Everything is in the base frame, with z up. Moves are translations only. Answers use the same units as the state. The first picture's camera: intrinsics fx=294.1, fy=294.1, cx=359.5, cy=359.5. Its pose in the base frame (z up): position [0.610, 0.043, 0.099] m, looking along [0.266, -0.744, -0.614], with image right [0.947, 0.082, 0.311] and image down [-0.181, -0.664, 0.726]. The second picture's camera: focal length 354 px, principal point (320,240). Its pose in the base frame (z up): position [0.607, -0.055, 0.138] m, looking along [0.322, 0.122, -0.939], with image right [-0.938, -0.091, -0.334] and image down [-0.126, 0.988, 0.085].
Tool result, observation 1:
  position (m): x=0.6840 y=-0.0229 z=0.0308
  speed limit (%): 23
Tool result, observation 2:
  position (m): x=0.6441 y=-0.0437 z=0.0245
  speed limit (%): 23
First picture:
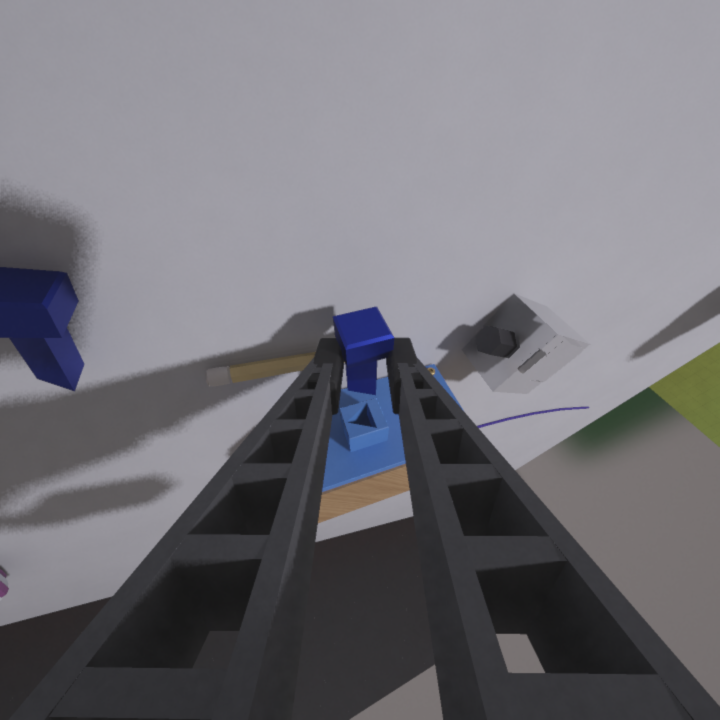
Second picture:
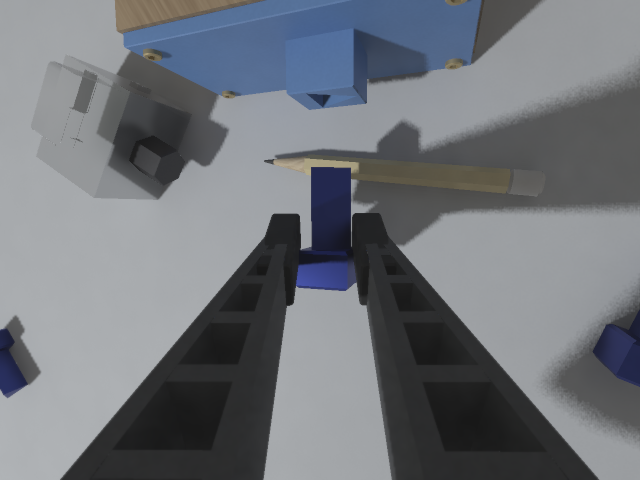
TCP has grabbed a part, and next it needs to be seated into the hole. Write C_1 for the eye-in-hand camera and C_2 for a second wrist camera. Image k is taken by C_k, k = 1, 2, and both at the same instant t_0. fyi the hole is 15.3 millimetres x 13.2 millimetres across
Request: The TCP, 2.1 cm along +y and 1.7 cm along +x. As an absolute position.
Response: x=0.6611 y=-0.0227 z=0.0245
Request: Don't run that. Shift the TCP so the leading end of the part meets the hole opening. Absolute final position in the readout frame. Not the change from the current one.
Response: x=0.6447 y=-0.0642 z=0.0288
